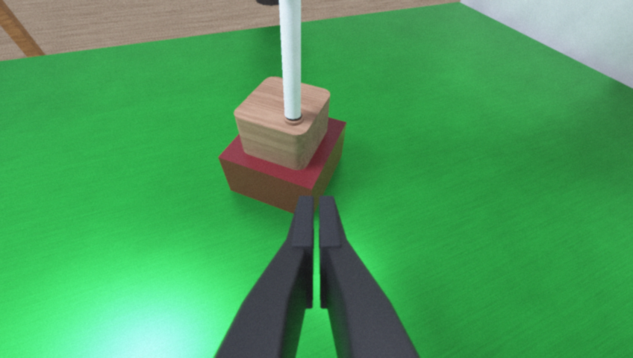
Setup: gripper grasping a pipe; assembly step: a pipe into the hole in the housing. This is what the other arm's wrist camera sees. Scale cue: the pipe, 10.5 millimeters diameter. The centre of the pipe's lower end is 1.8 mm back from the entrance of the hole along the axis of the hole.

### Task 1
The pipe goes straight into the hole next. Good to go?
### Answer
Not yet. Swing the pipe's tail end 7 degrees toward the camera, pivoting on its tip. Shift the pipe 0.5 mm right and 0.7 mm away from the camera. Then guide it straight in.
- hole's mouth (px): [293, 116]
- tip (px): [292, 114]
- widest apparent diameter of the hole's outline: 16 px
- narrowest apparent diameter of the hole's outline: 10 px
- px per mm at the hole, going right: 1.5
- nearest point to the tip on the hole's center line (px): [293, 113]
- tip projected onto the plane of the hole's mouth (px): [293, 116]
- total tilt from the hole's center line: 7 degrees
